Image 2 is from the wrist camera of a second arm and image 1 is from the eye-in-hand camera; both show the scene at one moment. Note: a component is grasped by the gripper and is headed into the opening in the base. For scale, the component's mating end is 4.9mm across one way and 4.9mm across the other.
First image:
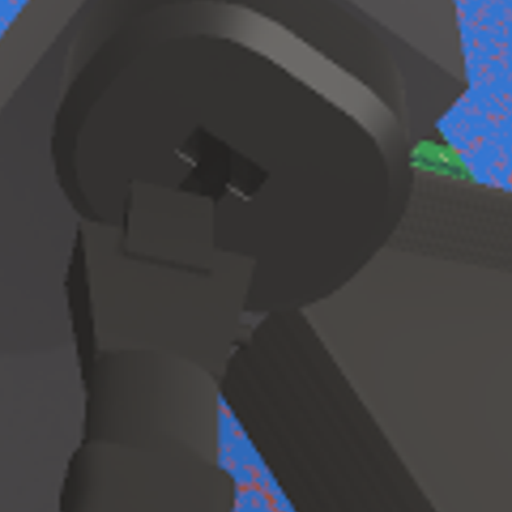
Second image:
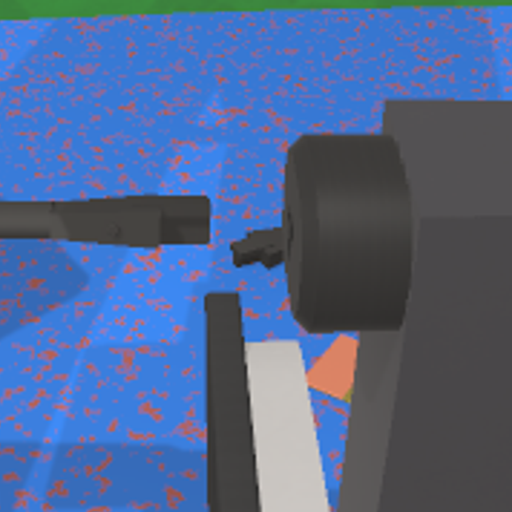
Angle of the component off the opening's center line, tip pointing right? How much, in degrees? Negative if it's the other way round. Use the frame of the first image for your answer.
-1
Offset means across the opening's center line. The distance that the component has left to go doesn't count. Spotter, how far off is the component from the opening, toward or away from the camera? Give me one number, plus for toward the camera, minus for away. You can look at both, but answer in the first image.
+1.7 mm
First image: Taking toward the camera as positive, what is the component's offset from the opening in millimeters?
1.7 mm
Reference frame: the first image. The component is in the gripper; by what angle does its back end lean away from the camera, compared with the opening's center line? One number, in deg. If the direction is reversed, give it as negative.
-1
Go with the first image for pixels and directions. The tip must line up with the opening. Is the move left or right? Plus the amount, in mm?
2.6 mm right
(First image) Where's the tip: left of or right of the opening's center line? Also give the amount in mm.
2.6 mm left
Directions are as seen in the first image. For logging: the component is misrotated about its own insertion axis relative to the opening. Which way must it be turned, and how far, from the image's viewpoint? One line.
clockwise 22 degrees
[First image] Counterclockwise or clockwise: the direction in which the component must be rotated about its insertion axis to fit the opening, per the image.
clockwise
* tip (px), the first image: (162, 222)
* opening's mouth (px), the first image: (207, 182)
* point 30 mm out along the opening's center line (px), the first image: (190, 451)
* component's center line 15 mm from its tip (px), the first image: (155, 355)
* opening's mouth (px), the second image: (290, 236)
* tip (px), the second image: (209, 221)
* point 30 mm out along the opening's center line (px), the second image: (22, 237)
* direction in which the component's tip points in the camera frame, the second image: [1.00, 0.01, 0.05]
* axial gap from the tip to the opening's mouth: 8.9 mm
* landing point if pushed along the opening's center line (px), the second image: (287, 220)
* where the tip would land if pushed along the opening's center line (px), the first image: (169, 154)
